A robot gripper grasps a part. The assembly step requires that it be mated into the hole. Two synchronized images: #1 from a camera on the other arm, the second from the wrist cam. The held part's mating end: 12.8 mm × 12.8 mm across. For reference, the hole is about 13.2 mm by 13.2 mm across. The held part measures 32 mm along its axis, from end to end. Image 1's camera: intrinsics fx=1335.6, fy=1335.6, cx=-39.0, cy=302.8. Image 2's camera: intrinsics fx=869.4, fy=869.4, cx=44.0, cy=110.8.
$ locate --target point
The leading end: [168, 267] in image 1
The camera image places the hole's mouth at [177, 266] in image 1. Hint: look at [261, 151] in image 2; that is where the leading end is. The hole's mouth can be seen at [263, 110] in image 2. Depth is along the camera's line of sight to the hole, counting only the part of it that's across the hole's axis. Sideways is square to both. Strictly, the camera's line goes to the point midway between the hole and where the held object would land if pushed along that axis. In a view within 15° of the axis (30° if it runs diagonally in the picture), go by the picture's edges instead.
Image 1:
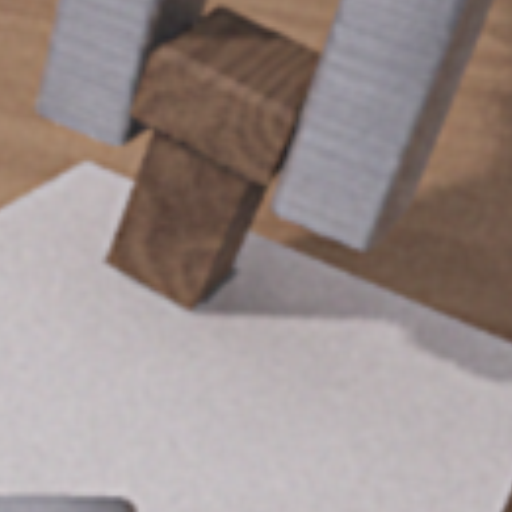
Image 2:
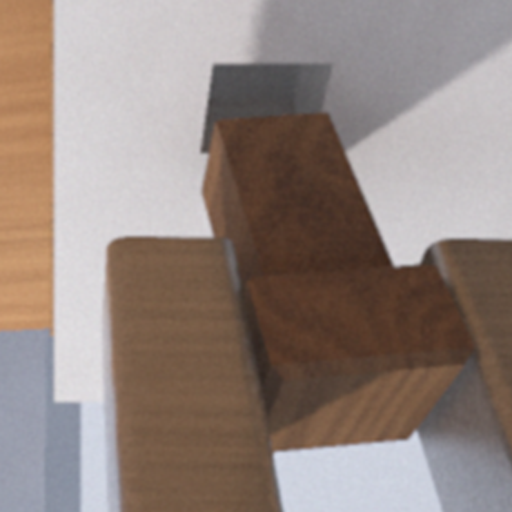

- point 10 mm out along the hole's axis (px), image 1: [199, 199]
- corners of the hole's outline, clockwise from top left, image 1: [113, 261], [153, 232], [240, 270], [204, 303]
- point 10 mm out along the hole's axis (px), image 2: [280, 169]
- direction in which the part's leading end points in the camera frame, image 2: [-0.09, -0.73, 0.68]
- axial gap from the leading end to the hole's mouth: 1.6 mm
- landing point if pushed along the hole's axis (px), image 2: [258, 142]
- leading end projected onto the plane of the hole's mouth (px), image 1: [164, 278]
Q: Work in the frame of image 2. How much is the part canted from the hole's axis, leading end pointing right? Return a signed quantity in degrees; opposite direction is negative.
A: -3
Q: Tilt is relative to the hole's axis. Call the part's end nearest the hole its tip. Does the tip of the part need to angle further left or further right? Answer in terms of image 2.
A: Further right
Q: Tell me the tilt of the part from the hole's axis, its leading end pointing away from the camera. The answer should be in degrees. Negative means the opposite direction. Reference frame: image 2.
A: -10
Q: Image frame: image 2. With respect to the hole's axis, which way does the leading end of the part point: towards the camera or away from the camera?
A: towards
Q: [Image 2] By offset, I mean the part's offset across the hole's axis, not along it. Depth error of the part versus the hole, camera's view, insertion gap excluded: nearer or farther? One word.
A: farther
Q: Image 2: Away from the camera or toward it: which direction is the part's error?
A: Away from the camera.
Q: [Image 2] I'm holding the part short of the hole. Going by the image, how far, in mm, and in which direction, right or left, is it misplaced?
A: 1.5 mm, left
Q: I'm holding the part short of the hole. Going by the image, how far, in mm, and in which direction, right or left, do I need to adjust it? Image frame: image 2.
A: 1.5 mm, right
